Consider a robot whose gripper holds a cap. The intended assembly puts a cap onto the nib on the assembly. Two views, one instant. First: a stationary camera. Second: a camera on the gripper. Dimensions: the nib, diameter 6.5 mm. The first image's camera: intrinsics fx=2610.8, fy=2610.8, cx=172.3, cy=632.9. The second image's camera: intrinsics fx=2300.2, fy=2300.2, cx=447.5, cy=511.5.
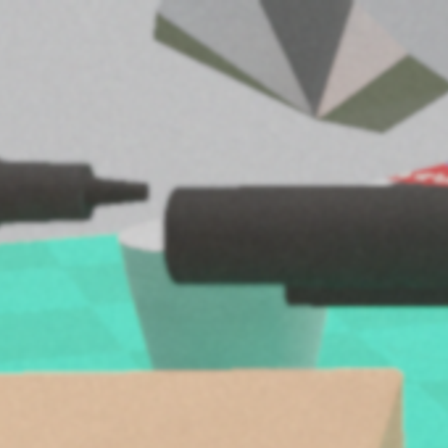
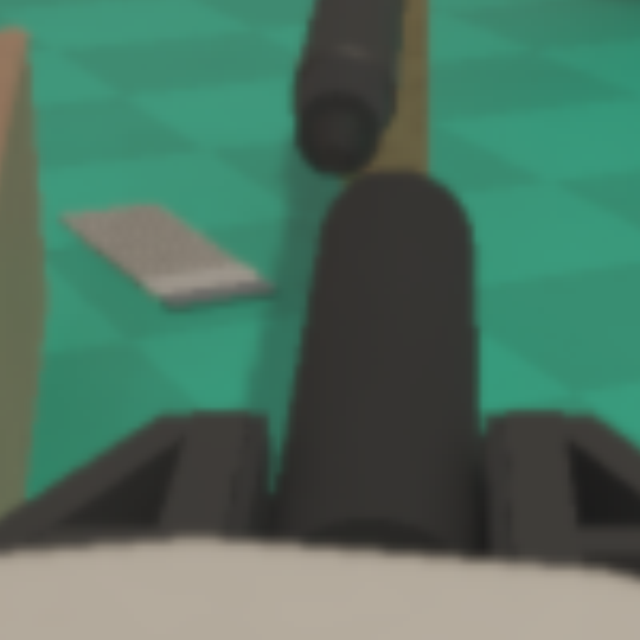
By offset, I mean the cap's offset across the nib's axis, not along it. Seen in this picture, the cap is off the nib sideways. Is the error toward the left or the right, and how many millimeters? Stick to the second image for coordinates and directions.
Toward the right, 5 mm
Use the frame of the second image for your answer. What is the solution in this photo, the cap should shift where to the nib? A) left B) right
A
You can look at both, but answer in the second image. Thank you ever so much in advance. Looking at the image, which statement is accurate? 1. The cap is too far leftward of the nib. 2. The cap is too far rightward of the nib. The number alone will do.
2
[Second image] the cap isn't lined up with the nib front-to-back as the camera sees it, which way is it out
back, away from the camera
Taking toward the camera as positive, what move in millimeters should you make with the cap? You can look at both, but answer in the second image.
5 mm
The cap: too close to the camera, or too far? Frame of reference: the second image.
Too far
